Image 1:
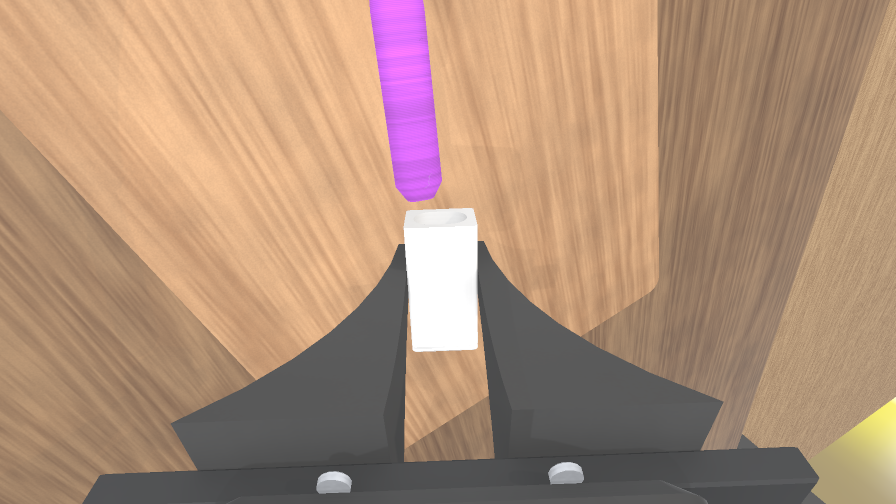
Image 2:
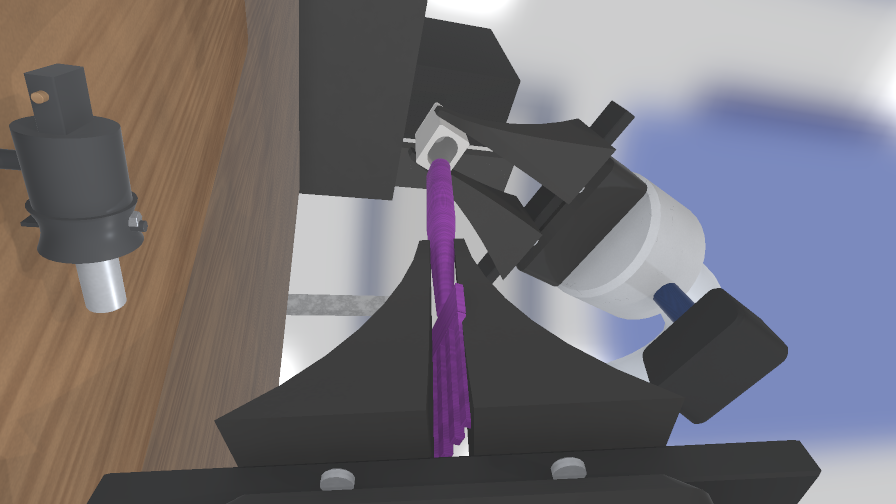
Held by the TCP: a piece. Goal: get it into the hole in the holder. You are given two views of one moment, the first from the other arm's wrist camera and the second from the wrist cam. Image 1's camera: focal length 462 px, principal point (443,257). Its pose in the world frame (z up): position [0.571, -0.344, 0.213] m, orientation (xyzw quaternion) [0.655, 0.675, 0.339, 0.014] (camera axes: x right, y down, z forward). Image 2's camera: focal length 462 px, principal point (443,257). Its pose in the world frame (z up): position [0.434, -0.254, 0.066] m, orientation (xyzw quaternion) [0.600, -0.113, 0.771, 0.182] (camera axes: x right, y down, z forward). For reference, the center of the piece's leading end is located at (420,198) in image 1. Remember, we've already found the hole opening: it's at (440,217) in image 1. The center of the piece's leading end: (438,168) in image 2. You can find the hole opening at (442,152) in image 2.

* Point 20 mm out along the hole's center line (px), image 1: (437,141)
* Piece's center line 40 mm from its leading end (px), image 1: (399,27)
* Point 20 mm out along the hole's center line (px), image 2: (445,170)
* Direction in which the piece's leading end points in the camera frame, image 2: [-0.03, -0.57, 0.82]
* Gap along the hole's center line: 5.8 mm
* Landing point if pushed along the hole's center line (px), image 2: (437,163)
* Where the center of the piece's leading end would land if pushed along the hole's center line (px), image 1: (421,219)
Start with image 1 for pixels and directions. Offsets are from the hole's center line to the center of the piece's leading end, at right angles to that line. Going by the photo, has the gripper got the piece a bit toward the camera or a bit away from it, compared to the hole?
A bit toward the camera, 0.6 mm.
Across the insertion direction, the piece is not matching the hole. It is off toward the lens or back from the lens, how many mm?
Toward the lens, 0.6 mm.
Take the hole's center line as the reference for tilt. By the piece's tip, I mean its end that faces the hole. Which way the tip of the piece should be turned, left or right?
It should be turned to the left.
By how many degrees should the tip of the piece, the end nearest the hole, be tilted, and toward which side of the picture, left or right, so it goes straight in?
4° to the left
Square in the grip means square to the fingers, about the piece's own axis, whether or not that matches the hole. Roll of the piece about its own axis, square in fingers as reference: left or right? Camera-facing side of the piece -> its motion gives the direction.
Left
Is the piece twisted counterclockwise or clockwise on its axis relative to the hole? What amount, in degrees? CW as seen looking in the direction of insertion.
Counterclockwise, 13°
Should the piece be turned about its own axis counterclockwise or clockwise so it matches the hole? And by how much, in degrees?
Clockwise, 13°
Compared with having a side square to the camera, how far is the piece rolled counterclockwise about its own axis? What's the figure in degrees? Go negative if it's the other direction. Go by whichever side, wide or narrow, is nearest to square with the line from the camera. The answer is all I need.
9
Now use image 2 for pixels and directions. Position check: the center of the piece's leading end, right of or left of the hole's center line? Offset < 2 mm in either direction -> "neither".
Left
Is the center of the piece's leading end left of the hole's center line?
Yes
